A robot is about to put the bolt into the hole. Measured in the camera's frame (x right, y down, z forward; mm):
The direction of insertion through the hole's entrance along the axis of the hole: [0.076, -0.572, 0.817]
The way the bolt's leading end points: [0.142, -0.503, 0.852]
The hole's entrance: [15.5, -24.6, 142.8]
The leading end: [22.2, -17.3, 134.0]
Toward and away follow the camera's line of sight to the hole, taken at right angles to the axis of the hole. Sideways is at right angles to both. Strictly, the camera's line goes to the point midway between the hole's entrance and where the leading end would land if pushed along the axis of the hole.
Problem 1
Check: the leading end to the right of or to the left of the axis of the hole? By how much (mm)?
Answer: Right, 7 mm
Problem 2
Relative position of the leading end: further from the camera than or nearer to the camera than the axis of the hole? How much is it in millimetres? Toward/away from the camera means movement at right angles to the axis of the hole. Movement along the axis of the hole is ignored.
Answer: Further, 2 mm
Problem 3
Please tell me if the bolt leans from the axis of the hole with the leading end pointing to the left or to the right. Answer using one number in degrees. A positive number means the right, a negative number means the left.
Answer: 3
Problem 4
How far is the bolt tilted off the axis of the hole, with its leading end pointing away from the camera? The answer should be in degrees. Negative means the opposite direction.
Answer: 5
